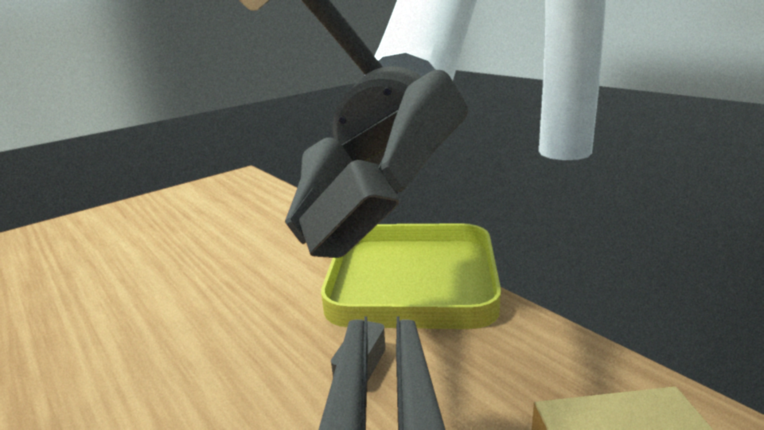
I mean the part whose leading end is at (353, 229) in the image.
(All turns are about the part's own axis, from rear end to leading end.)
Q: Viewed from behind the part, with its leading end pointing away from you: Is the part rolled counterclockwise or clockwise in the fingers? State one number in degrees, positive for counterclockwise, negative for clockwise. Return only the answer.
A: -17
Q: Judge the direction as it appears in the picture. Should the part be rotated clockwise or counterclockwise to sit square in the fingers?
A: clockwise
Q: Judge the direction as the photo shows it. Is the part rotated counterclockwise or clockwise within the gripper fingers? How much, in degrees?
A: counterclockwise, 17 degrees
